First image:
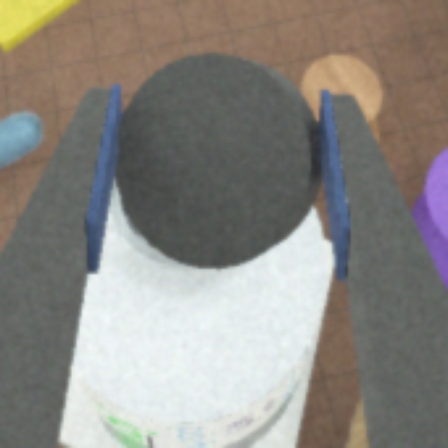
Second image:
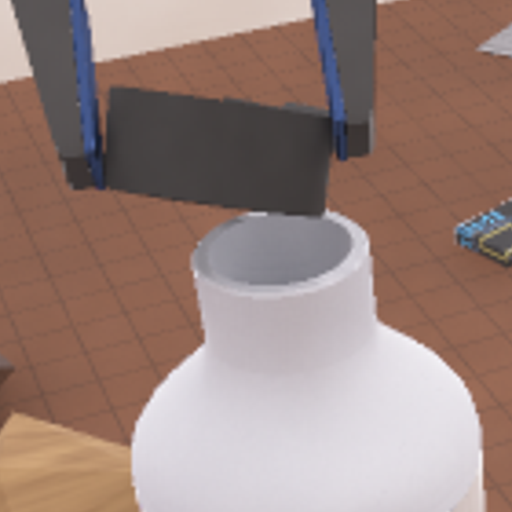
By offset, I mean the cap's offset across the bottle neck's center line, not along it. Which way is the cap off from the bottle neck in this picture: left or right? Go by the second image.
left

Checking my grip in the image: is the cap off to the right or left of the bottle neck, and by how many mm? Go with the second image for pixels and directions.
Left, 8.3 mm

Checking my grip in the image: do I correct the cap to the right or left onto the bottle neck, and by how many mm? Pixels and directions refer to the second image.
Right, 8.3 mm

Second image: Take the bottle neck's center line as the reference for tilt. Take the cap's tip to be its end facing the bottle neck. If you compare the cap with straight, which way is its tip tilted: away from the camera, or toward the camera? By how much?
Toward the camera, 25 degrees

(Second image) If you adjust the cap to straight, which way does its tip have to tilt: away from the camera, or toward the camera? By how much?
Away from the camera, 25 degrees

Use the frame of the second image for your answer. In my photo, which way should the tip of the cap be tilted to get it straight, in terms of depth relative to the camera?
Away from the camera

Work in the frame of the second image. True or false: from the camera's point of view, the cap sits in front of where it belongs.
True

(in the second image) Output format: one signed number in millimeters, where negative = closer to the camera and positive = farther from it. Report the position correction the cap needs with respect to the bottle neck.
2.2

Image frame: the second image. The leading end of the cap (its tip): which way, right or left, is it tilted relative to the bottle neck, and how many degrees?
Left, 15°

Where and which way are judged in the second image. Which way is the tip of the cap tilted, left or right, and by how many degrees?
Left, 15 degrees

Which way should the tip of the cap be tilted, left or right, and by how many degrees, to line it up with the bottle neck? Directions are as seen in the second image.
Right, 15 degrees
